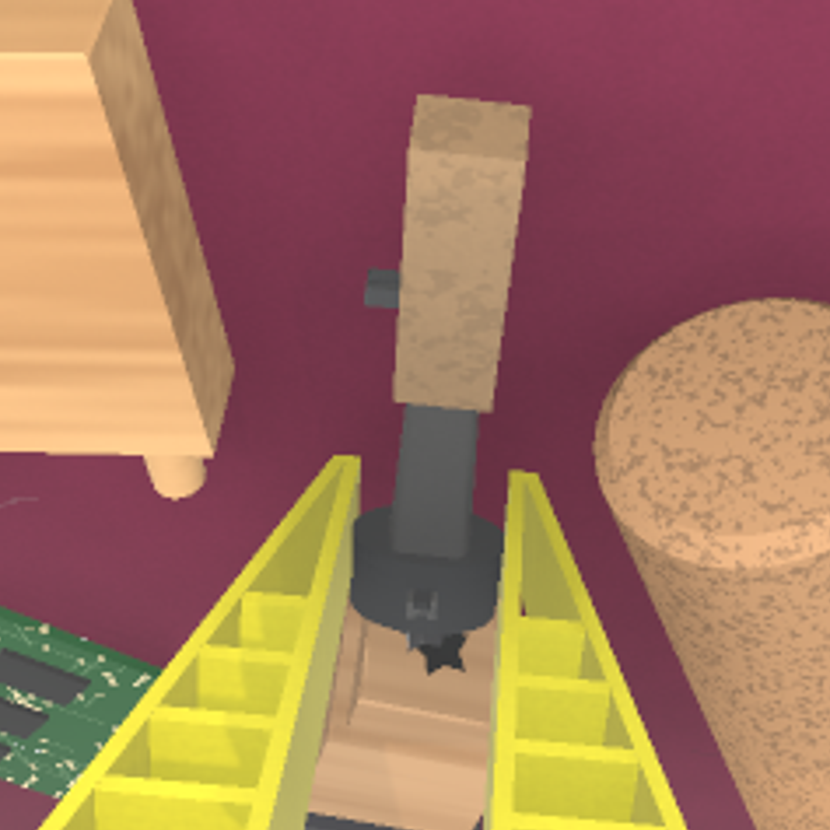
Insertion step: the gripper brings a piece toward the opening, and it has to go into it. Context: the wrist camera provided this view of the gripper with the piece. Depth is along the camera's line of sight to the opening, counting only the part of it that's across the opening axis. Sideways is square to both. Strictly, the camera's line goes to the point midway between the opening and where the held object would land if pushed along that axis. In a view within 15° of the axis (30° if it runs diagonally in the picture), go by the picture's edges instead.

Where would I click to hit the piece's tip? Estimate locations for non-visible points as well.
(419, 630)
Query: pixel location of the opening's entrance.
(440, 648)
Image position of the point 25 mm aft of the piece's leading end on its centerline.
(432, 509)
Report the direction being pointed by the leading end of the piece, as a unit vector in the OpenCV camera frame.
[-0.09, 0.68, 0.73]
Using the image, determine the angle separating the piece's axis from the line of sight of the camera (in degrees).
29
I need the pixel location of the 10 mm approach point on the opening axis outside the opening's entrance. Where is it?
(461, 606)
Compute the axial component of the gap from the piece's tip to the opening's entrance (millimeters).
3
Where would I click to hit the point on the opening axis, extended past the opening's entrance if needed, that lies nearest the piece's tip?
(447, 635)
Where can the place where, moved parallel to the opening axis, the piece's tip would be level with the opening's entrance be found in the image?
(413, 643)
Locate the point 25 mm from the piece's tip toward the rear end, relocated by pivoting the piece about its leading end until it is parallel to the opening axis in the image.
(473, 515)
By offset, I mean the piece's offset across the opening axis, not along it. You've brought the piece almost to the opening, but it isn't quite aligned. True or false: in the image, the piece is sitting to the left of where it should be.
True
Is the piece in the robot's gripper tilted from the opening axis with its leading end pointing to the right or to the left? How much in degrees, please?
10° right
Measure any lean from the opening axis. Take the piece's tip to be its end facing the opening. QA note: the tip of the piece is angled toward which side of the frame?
Right
